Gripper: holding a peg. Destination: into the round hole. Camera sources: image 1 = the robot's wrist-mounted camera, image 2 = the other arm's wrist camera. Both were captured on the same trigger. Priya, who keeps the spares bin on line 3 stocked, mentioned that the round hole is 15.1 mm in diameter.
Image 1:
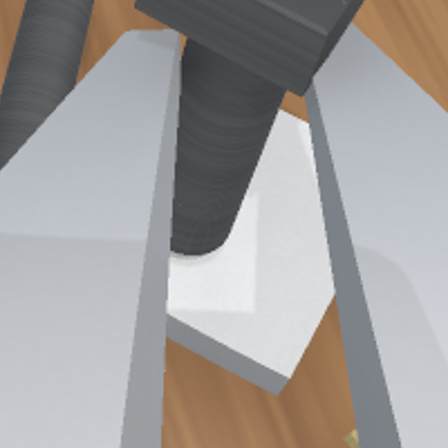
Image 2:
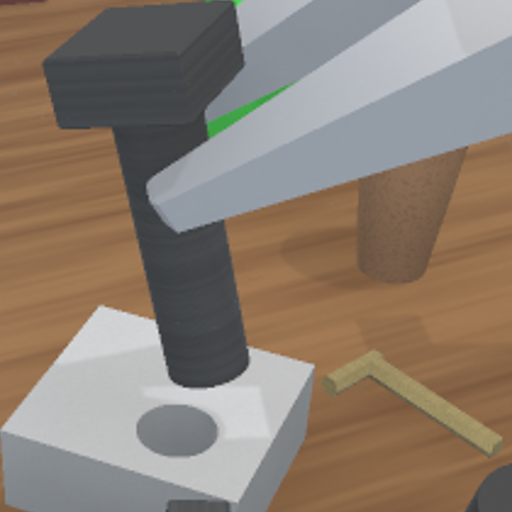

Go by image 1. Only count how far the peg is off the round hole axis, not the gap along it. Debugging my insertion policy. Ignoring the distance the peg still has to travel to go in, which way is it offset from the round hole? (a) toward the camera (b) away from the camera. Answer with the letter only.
a
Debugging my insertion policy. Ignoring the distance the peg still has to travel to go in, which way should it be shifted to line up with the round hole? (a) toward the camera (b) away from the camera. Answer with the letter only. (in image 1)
b
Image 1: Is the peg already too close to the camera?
Yes
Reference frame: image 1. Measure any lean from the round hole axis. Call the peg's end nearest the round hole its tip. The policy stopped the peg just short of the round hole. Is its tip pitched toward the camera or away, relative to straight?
Its tip is pitched toward the camera.
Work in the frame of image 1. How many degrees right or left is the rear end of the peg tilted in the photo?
8° right.
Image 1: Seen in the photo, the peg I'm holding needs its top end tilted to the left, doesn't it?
Yes
